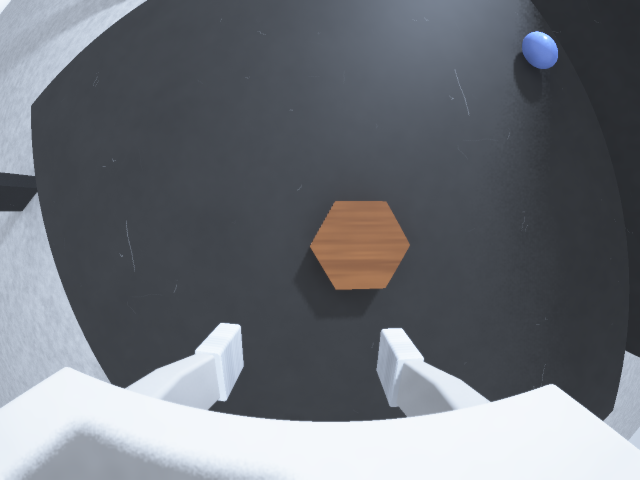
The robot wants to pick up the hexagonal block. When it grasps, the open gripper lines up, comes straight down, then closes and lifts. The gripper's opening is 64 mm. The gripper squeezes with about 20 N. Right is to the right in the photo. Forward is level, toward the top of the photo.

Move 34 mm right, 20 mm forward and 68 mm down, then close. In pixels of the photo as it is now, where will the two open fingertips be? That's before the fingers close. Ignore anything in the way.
(316, 277) and (406, 278)

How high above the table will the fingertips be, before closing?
11 mm

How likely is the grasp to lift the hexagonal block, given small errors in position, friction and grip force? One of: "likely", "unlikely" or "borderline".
borderline

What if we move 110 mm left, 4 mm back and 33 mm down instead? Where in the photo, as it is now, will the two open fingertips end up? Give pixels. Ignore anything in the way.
(113, 312) and (187, 325)

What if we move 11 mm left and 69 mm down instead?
(253, 303) and (343, 306)
